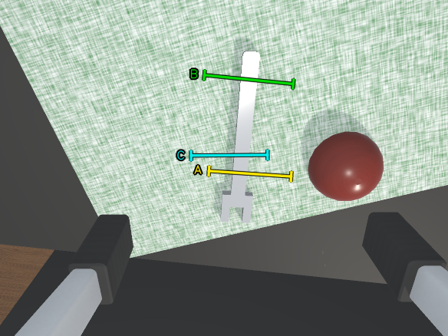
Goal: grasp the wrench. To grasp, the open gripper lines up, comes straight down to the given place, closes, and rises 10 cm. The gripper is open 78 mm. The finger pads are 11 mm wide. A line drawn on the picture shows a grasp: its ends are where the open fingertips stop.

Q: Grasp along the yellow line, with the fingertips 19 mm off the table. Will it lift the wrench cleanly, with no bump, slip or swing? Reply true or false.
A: false
